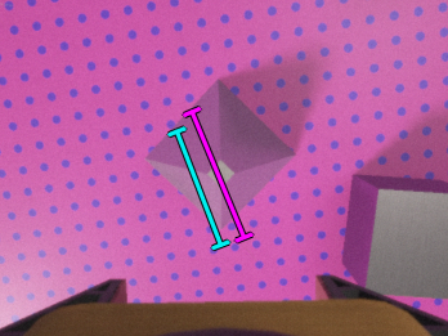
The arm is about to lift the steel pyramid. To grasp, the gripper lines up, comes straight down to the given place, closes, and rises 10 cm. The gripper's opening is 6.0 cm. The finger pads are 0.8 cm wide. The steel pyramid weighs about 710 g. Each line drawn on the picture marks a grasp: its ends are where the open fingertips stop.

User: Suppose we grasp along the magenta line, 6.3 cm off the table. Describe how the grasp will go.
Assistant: It slips out of the fingers as they lift.
